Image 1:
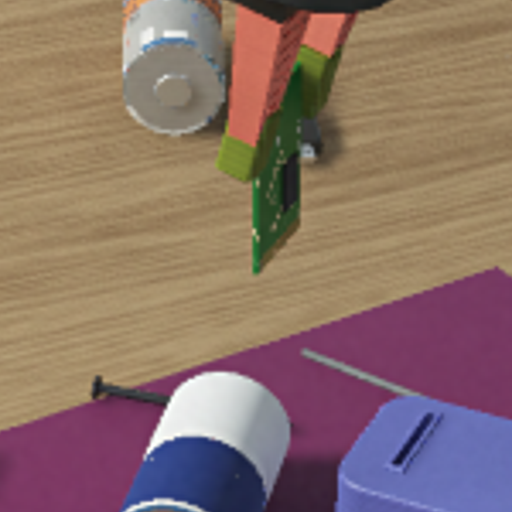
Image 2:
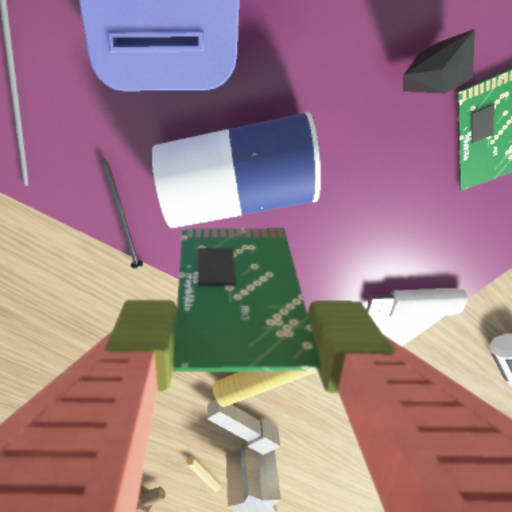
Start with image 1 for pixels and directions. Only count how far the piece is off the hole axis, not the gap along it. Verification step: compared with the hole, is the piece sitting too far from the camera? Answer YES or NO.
NO
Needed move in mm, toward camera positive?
-10.3 mm
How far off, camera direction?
10.3 mm too close to the camera.
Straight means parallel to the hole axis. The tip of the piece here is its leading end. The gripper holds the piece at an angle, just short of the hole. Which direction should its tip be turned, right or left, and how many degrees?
Left, 2 degrees
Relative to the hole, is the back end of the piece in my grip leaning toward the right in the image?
No
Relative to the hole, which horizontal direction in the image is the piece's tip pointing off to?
Right
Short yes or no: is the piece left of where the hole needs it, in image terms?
Yes
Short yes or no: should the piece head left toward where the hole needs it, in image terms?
No
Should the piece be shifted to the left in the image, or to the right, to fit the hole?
It should be shifted to the right.
